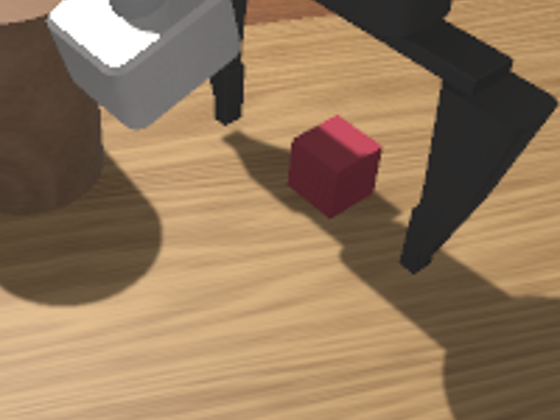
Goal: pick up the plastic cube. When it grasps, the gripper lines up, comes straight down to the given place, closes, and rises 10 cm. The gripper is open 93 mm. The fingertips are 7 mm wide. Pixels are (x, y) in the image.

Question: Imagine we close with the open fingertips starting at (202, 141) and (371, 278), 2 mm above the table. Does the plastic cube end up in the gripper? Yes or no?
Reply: No
